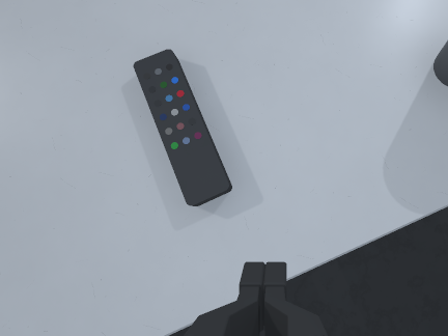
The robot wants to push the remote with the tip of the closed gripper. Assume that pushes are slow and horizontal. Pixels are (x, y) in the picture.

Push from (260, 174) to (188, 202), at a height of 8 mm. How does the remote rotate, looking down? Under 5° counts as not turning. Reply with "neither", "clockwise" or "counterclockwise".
clockwise
